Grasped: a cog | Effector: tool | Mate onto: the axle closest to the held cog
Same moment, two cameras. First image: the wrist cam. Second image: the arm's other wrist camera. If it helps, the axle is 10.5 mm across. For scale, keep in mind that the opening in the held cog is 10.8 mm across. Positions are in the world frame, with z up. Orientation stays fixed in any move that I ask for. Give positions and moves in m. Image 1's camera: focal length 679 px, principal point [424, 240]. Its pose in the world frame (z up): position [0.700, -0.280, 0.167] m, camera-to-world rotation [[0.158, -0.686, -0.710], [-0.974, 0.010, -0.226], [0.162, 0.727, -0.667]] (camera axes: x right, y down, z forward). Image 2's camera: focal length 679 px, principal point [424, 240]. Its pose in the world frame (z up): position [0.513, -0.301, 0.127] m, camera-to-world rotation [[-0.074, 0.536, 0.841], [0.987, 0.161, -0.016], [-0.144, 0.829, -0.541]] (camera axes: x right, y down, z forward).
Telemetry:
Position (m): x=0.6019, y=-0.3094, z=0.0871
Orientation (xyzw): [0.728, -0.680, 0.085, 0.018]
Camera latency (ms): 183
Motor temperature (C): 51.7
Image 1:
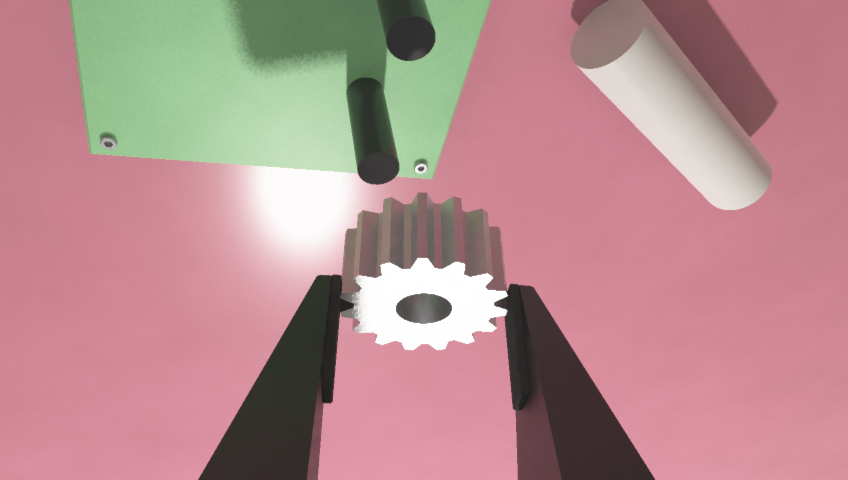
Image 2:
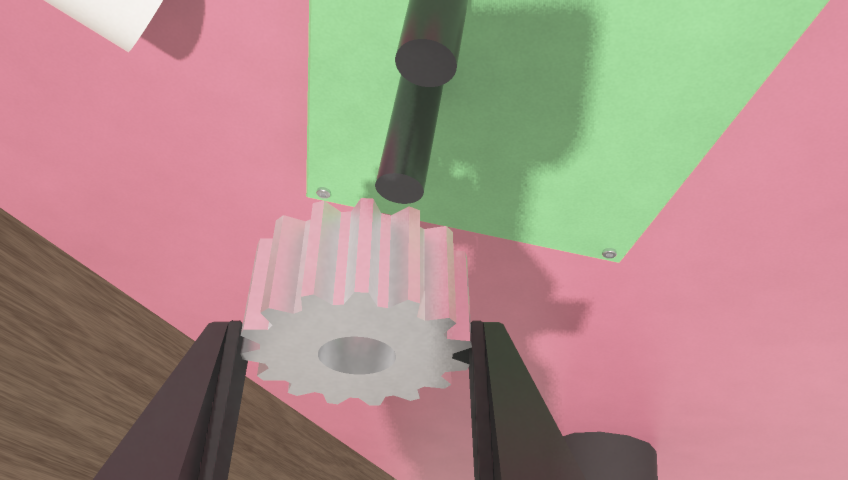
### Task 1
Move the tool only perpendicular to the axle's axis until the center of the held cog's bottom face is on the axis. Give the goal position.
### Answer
x=0.5920, y=-0.3055, z=0.0871

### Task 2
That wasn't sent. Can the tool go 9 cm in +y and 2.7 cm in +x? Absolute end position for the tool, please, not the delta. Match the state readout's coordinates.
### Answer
x=0.6289, y=-0.2194, z=0.0871

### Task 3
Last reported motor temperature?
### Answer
51.7 C
